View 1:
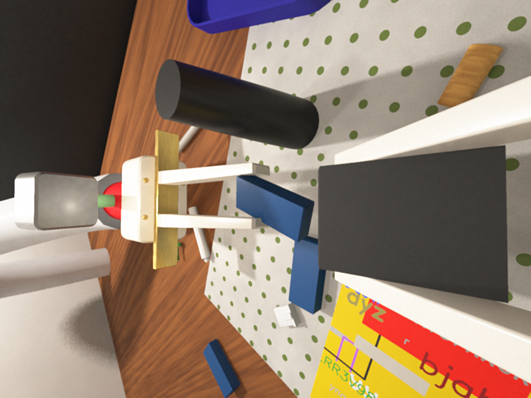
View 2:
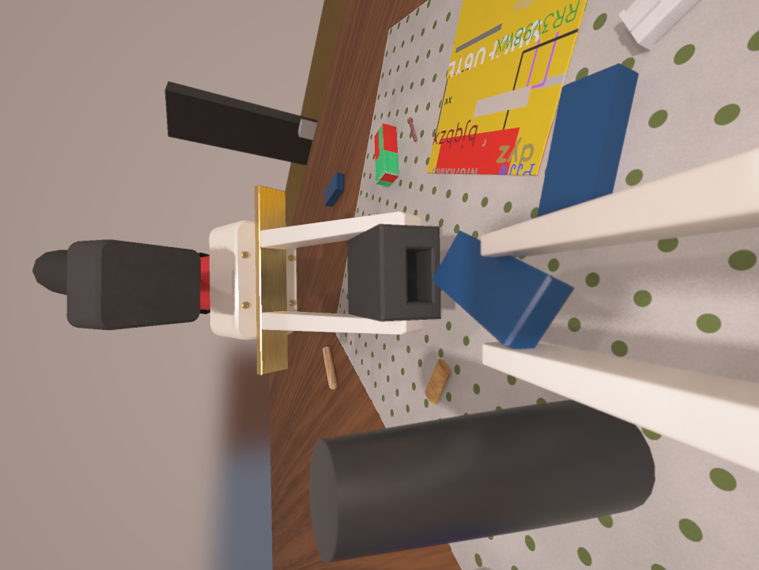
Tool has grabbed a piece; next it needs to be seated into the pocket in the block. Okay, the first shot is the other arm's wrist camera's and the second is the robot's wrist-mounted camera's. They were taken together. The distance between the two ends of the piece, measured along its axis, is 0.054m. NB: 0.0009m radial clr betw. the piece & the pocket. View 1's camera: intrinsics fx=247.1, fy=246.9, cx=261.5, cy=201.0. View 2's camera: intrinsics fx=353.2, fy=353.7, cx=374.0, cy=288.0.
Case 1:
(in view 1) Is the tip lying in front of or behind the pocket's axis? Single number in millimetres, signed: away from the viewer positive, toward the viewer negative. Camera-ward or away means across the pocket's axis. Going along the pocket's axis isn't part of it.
+6.4
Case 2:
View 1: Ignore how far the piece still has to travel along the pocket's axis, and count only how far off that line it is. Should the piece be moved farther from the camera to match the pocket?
No
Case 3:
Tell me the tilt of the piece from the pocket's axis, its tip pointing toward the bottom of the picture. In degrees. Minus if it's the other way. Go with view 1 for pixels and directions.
+22
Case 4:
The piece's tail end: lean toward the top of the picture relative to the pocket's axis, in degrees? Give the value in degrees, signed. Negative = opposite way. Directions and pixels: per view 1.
+22
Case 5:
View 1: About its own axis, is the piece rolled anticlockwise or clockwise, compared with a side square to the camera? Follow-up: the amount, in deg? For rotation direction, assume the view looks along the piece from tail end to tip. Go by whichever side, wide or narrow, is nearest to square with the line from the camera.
36° clockwise
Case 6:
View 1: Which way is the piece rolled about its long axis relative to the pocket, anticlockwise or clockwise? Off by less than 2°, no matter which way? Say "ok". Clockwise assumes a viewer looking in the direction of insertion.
clockwise
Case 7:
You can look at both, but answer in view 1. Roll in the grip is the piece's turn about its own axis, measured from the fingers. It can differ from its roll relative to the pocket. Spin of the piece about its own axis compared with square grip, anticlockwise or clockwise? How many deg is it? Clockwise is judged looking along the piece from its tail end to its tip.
22° clockwise
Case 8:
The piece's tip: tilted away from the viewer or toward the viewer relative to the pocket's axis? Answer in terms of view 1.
away
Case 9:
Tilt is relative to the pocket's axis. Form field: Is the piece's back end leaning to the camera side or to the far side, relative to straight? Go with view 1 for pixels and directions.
The back end leans 5° to the camera side.
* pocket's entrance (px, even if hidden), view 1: (335, 213)
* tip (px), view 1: (307, 222)
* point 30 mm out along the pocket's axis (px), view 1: (285, 212)
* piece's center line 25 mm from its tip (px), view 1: (273, 205)
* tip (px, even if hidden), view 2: (454, 259)
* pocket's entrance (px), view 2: (420, 275)
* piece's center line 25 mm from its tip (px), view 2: (486, 281)
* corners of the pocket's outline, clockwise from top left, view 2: (407, 248), (432, 248), (433, 302), (408, 302)
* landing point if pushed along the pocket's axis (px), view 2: (432, 263)
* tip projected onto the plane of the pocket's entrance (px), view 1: (340, 224)
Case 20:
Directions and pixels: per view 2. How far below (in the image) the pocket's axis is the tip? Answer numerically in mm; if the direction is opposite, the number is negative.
-5.1
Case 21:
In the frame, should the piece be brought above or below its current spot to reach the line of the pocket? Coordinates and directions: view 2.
Below
